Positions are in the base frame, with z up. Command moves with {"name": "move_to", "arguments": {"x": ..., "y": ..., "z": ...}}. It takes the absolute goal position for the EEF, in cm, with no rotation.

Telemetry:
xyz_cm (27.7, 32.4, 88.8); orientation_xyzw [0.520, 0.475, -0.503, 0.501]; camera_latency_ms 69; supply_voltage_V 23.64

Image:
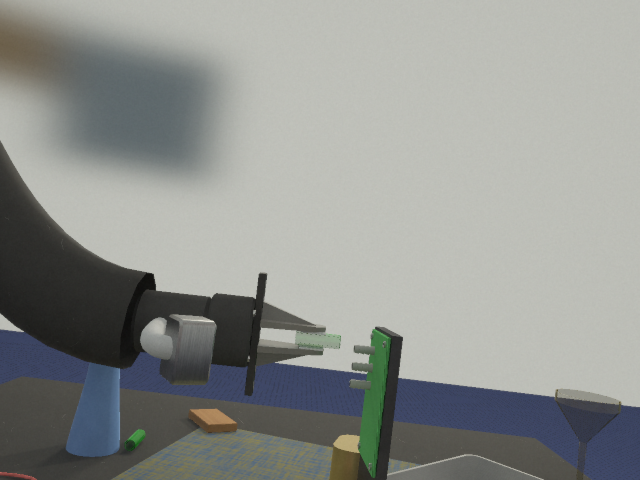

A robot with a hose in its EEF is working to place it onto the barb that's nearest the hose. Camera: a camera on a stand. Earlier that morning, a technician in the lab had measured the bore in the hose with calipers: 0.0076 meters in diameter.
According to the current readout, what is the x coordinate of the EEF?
27.7 cm
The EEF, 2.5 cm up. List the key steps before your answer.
Now at (27.7, 32.4, 88.8)
Move by (0.0, 0.0, 2.5)
x: 27.7 + 0.0 = 27.7
y: 32.4 + 0.0 = 32.4
z: 88.8 + 2.5 = 91.3
Final answer: {"name": "move_to", "arguments": {"x": 27.7, "y": 32.4, "z": 91.3}}
